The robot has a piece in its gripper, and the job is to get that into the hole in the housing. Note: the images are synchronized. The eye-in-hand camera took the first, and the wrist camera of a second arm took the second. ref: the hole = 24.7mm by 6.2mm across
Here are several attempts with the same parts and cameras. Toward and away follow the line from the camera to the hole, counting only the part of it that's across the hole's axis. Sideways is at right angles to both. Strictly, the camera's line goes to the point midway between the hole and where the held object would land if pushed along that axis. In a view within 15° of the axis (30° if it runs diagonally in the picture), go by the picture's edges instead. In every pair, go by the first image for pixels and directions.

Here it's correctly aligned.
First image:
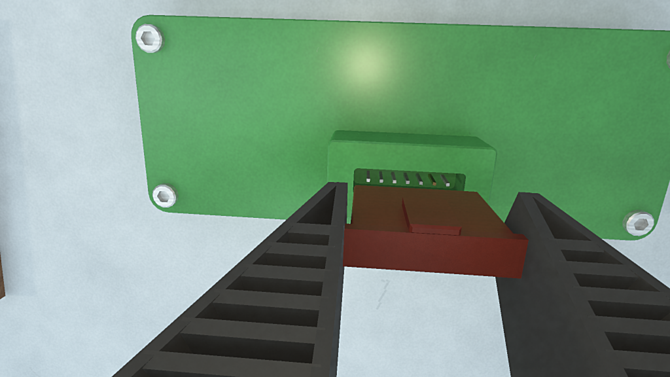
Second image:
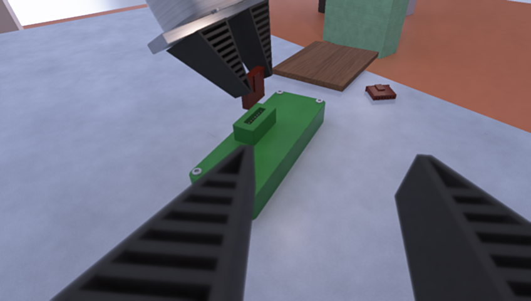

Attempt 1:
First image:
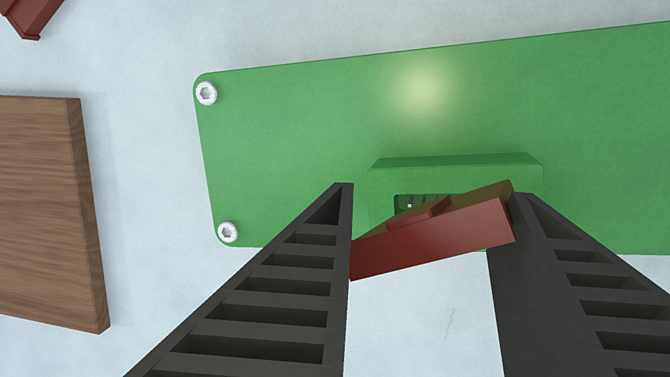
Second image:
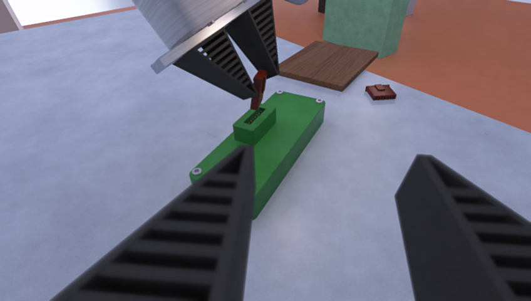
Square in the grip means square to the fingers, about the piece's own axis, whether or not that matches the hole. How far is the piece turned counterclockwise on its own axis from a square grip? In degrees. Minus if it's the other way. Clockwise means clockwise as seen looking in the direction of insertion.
26
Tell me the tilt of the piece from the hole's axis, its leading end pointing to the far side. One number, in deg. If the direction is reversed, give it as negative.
5
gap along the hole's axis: 10.3 mm

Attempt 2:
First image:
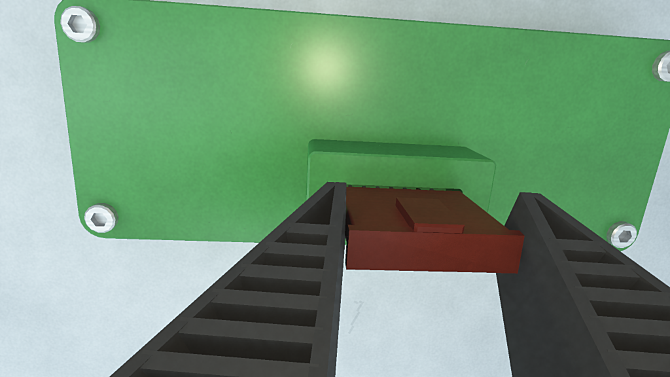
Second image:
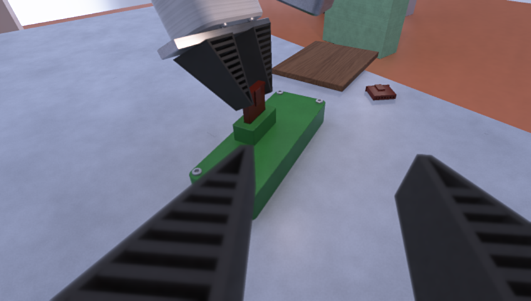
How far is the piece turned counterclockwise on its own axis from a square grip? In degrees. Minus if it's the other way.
-1
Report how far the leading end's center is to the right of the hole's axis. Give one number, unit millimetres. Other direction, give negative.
0.0
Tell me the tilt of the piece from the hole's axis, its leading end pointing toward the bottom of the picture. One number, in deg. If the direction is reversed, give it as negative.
0
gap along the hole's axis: 0.2 mm

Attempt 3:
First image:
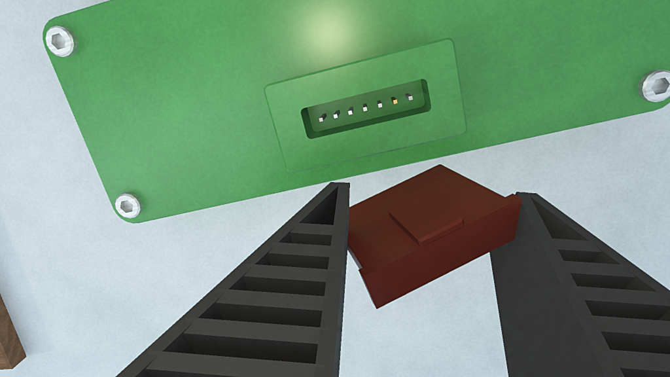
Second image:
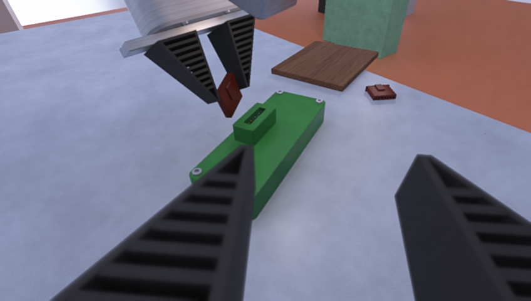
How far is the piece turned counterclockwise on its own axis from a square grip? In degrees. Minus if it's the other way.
24
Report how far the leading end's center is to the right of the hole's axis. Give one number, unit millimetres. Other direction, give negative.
5.4
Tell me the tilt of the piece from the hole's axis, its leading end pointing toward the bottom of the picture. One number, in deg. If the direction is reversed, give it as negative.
-1
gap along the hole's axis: 3.7 mm

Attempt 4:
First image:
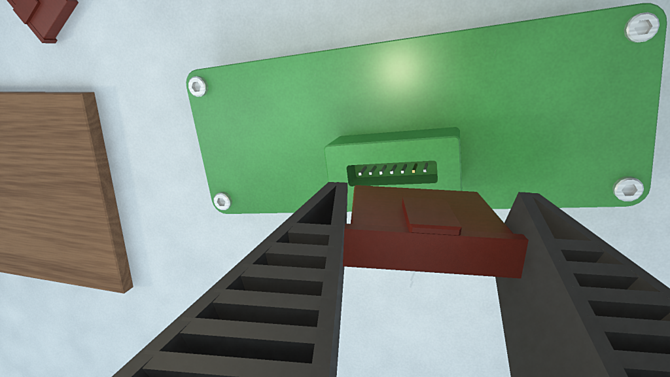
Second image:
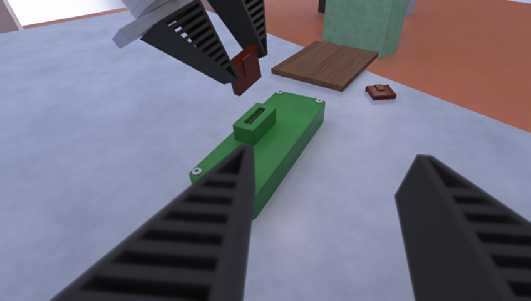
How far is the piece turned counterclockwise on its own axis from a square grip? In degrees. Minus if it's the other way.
0
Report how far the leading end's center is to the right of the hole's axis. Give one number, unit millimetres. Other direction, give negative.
7.4
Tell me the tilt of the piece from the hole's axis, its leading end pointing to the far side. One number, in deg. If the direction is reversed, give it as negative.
5
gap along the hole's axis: 30.0 mm

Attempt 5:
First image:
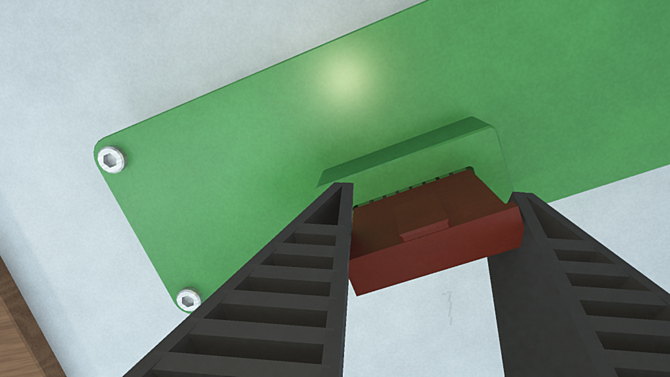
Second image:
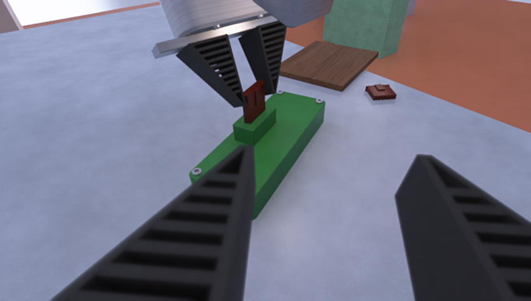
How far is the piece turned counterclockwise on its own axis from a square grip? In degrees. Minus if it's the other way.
24
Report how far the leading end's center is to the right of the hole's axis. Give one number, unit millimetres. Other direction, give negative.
-0.2
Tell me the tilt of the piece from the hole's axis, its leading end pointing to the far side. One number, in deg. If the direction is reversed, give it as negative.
0
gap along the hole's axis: 0.5 mm
